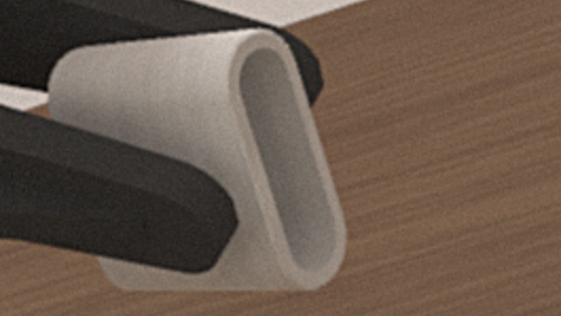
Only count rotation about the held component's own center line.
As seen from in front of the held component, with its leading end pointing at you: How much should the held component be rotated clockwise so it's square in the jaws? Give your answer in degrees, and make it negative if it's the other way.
-20.8

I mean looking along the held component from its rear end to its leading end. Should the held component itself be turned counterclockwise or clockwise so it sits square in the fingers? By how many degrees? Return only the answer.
clockwise, 20.8 degrees

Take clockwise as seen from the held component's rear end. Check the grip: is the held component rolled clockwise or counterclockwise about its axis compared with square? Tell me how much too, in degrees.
counterclockwise, 20.8 degrees

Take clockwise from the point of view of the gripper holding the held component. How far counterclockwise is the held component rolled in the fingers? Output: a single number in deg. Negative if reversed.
20.8
